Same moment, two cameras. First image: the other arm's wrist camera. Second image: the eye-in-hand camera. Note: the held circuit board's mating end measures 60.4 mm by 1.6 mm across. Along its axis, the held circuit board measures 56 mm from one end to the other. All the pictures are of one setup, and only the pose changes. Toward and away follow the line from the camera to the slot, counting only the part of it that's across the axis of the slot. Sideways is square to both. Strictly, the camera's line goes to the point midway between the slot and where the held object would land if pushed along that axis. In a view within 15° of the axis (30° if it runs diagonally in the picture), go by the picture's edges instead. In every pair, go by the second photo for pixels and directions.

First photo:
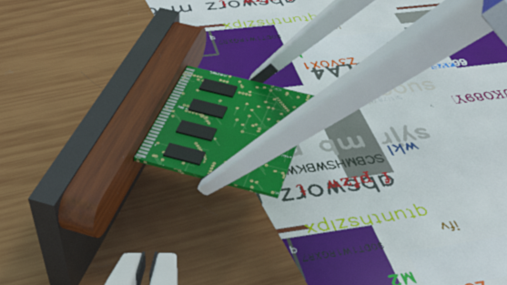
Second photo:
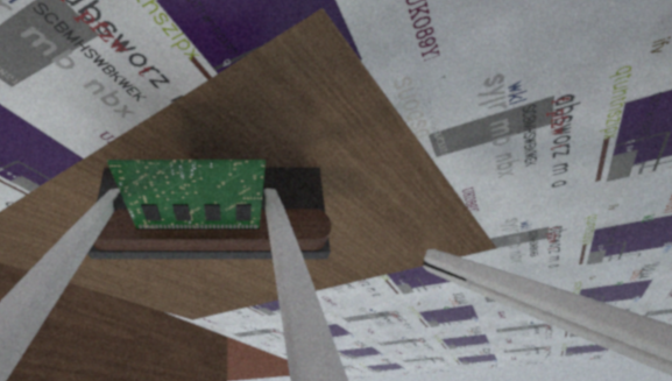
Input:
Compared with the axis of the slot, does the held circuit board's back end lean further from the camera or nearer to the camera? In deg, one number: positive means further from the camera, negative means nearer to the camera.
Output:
0
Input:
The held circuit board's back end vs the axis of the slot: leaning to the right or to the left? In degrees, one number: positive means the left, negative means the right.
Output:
0
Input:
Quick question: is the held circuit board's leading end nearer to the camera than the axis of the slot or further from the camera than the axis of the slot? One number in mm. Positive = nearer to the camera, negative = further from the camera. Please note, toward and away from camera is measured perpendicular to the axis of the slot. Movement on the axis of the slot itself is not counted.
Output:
0
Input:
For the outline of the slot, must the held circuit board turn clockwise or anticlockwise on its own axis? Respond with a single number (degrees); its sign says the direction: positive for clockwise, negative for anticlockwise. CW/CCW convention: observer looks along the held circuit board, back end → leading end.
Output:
0
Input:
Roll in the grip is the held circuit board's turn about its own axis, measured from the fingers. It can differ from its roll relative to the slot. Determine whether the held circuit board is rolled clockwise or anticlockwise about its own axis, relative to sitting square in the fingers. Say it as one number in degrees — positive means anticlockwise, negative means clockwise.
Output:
0
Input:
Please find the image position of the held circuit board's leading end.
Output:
[197, 227]

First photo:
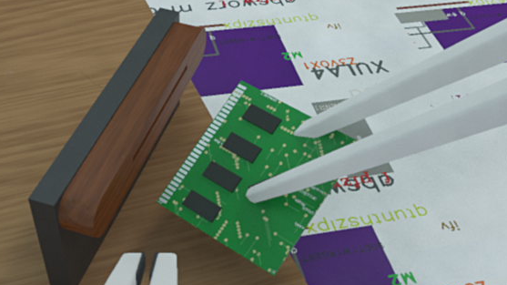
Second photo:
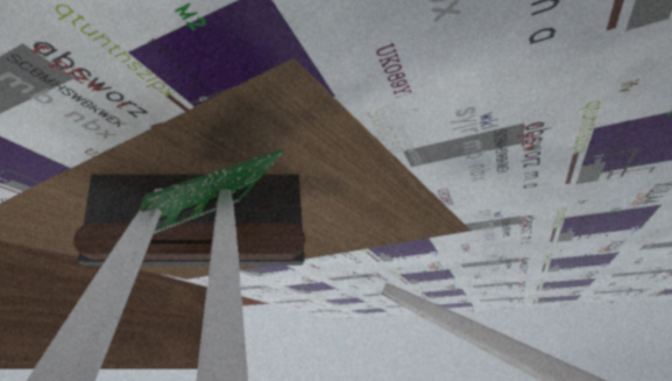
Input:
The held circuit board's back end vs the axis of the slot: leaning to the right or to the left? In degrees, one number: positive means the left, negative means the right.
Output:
-18
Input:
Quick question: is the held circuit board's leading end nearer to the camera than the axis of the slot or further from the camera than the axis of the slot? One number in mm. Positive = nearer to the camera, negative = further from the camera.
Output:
-4
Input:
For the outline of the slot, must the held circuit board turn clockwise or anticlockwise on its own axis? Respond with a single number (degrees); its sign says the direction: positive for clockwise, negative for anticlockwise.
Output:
27
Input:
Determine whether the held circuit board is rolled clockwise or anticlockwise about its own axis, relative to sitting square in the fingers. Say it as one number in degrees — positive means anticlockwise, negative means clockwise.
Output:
28
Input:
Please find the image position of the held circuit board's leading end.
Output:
[187, 219]

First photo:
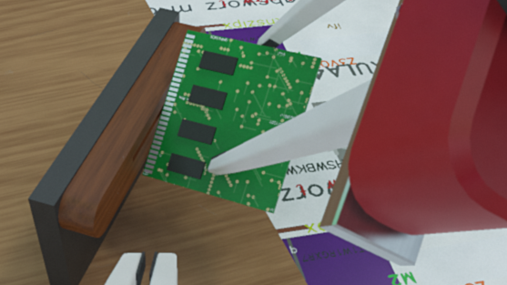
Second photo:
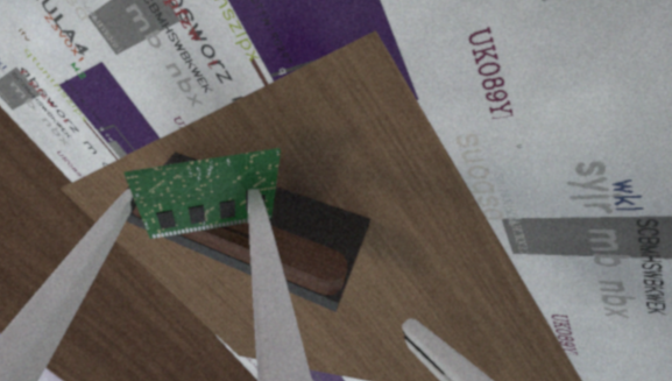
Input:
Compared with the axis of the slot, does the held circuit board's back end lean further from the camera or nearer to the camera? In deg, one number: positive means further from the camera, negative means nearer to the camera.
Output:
-10
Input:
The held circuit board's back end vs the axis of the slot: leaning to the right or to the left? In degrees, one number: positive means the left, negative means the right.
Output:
-2
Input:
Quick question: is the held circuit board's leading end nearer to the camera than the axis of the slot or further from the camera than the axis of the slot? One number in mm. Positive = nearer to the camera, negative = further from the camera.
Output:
3
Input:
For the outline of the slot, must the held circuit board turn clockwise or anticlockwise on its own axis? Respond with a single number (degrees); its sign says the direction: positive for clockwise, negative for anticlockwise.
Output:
38
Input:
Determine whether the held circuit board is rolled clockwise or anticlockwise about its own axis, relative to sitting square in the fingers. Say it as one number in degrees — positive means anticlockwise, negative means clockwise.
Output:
11
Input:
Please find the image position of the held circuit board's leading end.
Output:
[211, 227]

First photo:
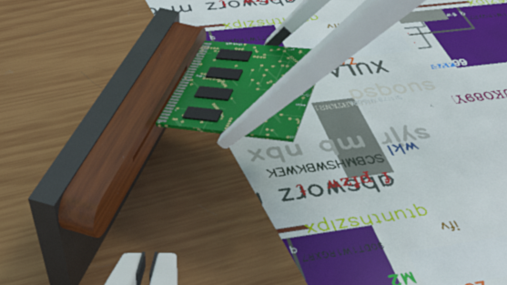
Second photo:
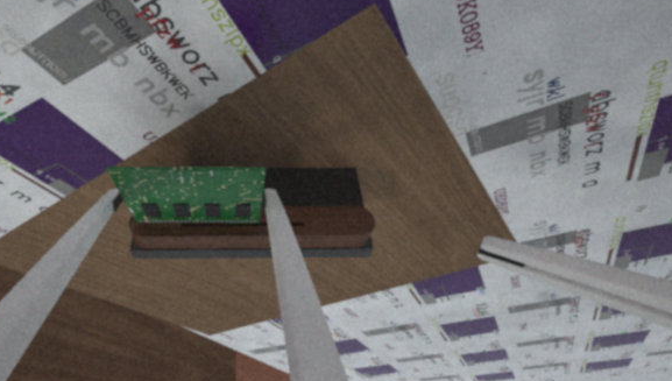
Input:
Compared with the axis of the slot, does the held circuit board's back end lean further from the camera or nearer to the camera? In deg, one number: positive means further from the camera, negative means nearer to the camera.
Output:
-10
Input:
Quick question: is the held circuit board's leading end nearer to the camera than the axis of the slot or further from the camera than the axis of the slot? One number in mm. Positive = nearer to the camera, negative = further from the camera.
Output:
-3
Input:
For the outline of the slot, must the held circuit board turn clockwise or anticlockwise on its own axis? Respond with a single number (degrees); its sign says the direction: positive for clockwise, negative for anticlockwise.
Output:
0
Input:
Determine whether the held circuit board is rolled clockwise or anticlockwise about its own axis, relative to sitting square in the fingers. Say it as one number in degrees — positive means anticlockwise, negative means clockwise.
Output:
0
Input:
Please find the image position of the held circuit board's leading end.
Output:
[197, 221]

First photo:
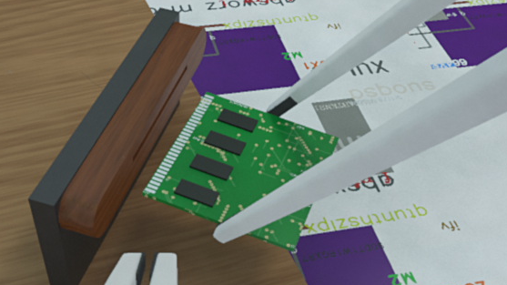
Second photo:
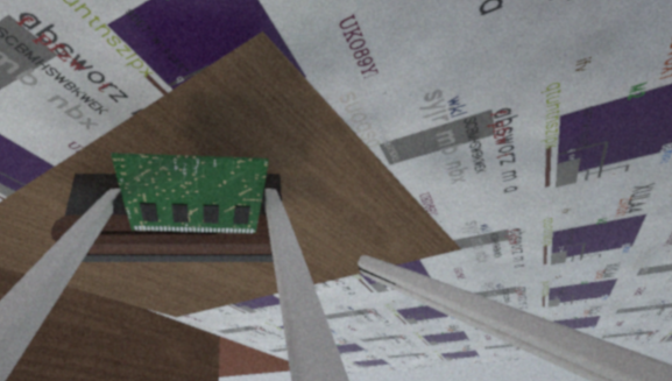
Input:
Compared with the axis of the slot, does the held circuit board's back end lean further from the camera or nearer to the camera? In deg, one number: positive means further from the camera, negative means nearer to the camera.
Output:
3
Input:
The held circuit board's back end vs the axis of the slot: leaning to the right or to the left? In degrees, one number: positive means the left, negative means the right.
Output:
-5
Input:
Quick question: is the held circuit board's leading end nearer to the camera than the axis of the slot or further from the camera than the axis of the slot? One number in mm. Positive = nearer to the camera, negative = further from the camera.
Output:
11
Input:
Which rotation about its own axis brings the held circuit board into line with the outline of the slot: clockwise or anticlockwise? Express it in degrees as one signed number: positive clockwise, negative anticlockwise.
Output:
0
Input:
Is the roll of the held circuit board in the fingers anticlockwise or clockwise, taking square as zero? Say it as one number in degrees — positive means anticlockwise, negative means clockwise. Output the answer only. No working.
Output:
0
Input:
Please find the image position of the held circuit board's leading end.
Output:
[194, 230]
